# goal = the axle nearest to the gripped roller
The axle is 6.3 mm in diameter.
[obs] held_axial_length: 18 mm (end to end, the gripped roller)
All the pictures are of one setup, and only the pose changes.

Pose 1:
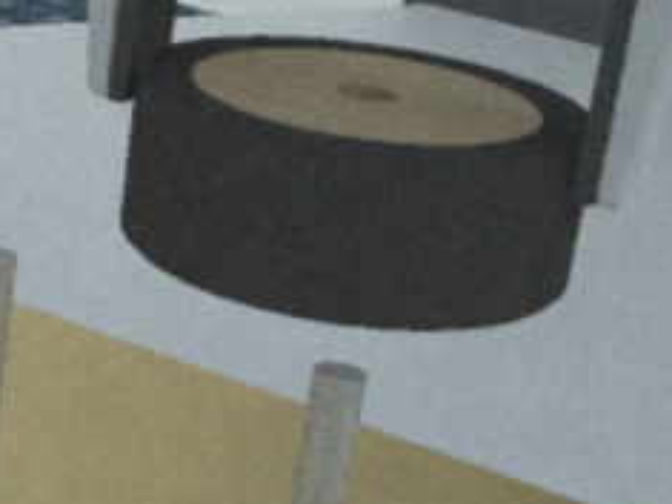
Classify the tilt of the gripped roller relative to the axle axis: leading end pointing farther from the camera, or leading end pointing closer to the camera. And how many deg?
Farther, 3°

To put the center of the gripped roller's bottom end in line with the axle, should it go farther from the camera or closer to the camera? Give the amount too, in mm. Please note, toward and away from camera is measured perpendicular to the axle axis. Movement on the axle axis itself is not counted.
Farther, 7 mm

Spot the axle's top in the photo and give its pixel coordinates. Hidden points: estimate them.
(340, 370)

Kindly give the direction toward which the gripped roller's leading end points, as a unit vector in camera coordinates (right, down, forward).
[-0.10, 0.92, 0.39]

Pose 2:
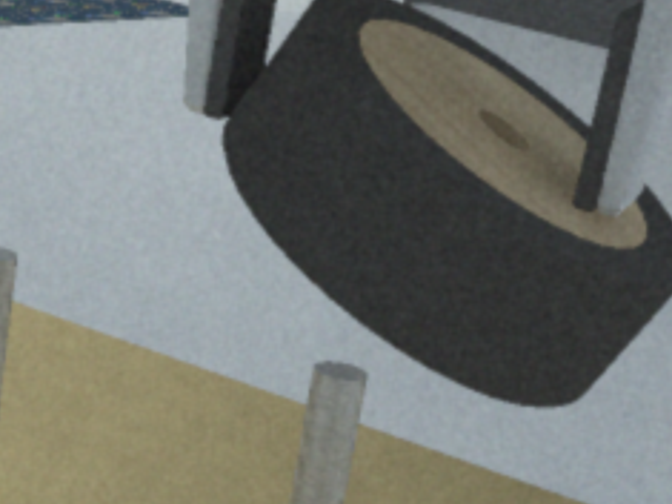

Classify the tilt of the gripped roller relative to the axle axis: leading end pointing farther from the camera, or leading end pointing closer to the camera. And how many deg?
Farther, 8°

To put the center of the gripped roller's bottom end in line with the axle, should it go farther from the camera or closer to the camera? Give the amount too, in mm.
Farther, 6 mm

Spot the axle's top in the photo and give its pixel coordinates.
(340, 370)

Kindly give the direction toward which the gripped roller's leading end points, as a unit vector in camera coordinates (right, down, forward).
[-0.52, 0.71, 0.47]

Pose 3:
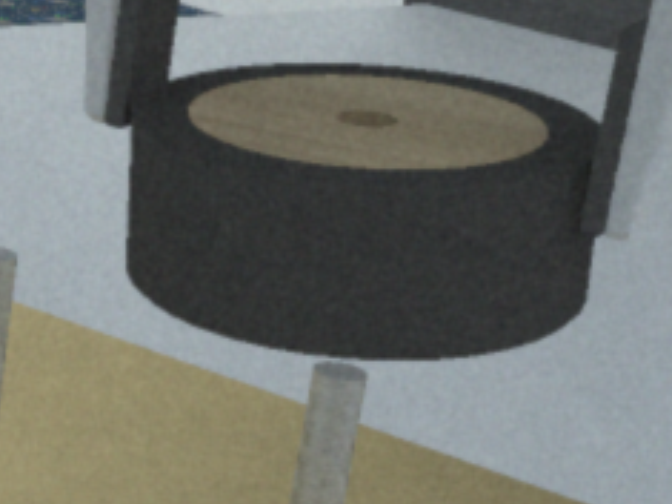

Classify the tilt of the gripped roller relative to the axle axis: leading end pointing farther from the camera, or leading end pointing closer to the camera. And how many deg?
Farther, 4°

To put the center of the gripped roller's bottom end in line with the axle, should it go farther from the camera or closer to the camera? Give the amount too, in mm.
Farther, 12 mm

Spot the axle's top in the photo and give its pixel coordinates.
(340, 370)

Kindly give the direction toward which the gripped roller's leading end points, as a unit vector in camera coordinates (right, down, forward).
[-0.03, 0.92, 0.39]

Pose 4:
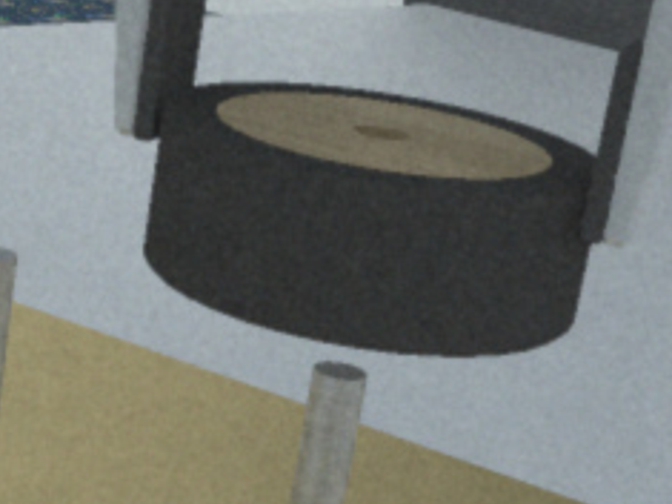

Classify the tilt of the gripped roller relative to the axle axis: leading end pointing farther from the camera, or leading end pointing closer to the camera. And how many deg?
0°

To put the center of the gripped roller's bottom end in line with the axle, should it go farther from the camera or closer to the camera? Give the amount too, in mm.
0 mm

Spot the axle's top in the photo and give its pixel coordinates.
(340, 370)

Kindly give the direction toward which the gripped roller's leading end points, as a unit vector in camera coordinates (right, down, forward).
[-0.12, 0.93, 0.34]

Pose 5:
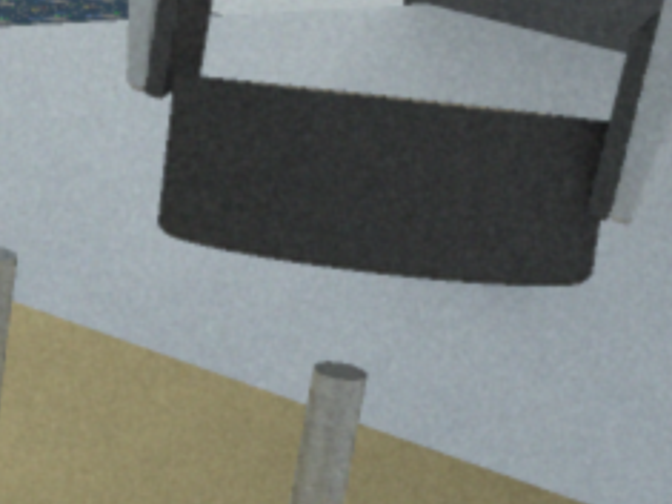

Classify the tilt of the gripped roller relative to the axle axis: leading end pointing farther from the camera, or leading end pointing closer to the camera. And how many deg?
Closer, 10°

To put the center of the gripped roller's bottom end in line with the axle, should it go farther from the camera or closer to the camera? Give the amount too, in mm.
Closer, 1 mm

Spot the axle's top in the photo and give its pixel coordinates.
(340, 370)

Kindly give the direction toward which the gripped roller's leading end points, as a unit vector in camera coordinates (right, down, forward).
[-0.11, 0.98, 0.17]

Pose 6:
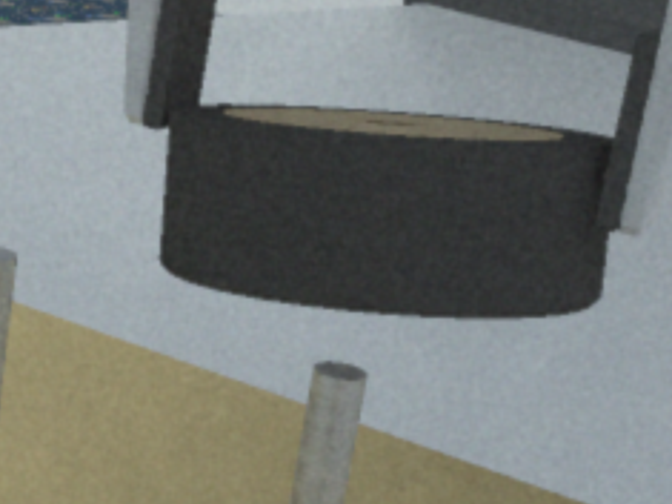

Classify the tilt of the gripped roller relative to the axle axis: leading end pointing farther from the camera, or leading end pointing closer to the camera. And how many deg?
Closer, 8°

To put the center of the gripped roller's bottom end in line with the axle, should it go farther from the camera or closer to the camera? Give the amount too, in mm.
Farther, 2 mm

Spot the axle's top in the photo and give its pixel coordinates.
(340, 370)

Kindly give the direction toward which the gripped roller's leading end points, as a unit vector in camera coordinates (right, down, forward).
[-0.06, 0.98, 0.20]

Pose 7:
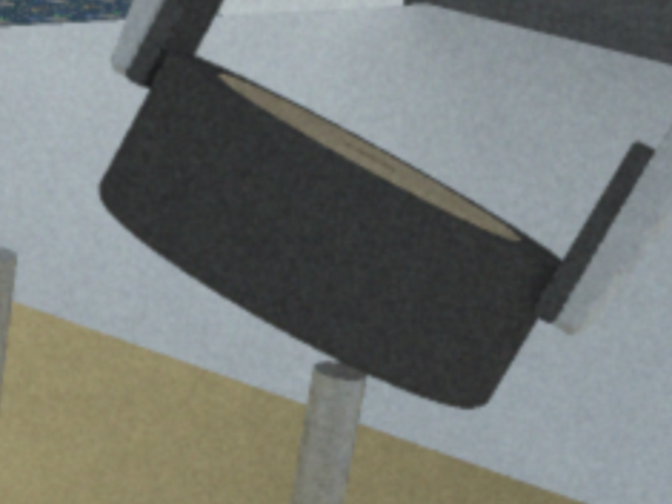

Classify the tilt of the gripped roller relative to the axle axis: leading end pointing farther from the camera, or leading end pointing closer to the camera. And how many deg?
Closer, 8°

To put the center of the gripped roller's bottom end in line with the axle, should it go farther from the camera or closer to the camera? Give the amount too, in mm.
Farther, 7 mm

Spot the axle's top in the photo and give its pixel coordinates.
(340, 370)

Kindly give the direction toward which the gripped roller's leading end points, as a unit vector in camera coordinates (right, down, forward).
[-0.46, 0.85, 0.23]

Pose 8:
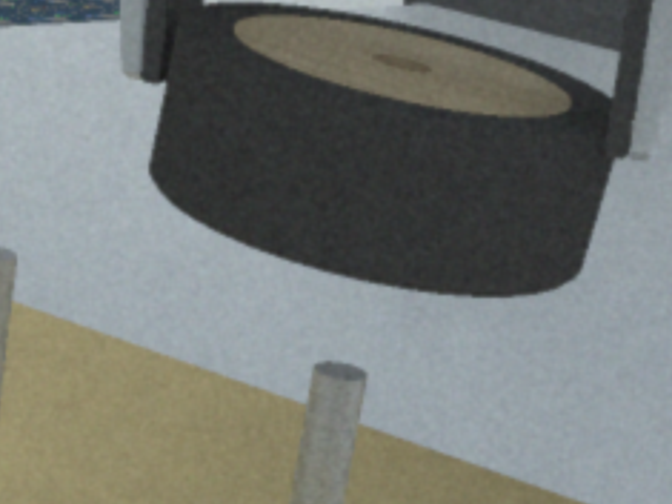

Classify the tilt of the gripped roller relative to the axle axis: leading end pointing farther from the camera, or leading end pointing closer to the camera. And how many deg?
Farther, 1°

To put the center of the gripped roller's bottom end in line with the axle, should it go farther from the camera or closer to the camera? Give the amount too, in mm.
Farther, 2 mm

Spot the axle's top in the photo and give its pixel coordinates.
(340, 370)

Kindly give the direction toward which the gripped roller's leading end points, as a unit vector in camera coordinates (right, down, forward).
[-0.19, 0.91, 0.37]
